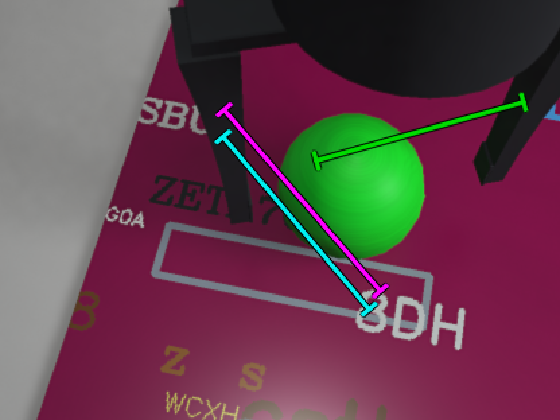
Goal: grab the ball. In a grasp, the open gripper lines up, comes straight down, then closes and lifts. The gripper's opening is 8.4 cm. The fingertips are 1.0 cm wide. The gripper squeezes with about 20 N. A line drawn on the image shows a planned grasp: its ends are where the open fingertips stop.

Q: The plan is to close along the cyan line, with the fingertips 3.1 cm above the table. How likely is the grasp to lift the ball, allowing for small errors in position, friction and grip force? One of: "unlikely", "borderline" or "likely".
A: unlikely
